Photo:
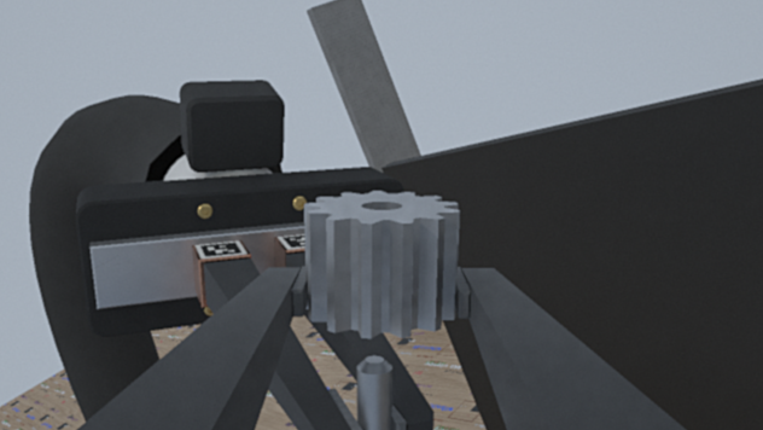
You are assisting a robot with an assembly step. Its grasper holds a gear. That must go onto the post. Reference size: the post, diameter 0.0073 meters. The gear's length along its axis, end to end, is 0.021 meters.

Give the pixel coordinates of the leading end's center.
[380, 309]

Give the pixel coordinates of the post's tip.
[374, 359]

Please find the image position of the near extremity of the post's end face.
[374, 363]

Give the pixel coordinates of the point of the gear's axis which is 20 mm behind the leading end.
[381, 212]

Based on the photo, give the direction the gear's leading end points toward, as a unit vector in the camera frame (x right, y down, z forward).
[0.00, 0.97, 0.26]

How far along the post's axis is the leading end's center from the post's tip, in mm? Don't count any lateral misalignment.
10.5 mm

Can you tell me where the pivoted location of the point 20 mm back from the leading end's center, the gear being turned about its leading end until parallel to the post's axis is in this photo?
[381, 211]

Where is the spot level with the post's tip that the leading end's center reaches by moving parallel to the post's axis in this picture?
[380, 358]

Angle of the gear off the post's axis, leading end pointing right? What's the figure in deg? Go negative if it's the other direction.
0

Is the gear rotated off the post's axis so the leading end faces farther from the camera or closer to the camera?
farther

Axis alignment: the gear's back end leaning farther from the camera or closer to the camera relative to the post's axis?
closer

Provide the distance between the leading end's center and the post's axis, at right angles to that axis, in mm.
1.4 mm
